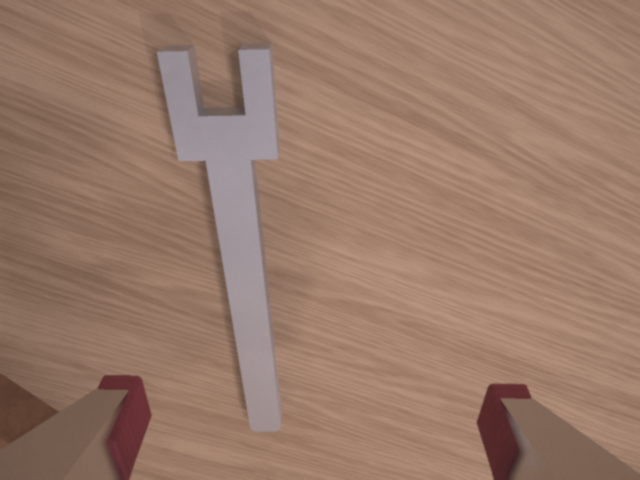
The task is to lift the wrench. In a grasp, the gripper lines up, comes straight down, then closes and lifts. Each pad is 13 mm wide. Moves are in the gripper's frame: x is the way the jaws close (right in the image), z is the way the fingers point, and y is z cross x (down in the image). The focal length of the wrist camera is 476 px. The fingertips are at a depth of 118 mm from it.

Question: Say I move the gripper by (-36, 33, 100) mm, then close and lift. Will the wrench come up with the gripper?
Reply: Yes
